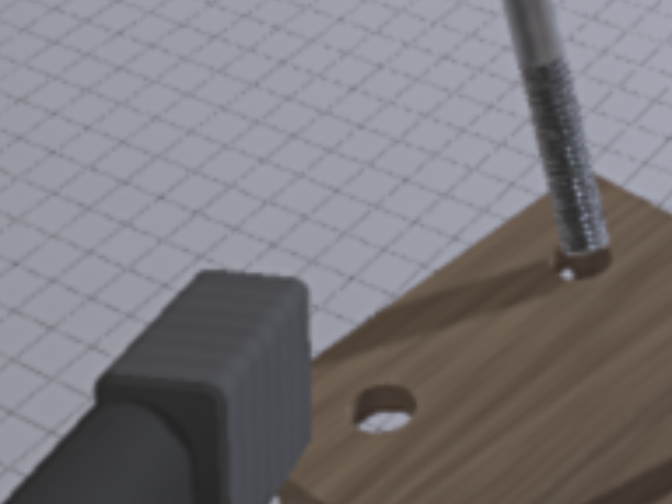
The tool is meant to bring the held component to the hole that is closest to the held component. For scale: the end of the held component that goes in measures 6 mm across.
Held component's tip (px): (585, 246)
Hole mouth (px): (580, 259)
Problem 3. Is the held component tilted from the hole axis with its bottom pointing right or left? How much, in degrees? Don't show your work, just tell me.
8° right
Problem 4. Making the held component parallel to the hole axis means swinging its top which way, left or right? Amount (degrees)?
8° right
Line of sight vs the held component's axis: 69°
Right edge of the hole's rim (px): (611, 256)
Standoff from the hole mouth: 2 mm
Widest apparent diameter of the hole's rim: 62 px
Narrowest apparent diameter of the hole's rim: 40 px
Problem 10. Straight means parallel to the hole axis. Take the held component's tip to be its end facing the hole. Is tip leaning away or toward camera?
toward
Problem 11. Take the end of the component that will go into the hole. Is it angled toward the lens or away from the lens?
Toward the lens
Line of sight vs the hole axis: 49°
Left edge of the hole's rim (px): (549, 261)
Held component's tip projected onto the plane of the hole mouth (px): (587, 260)
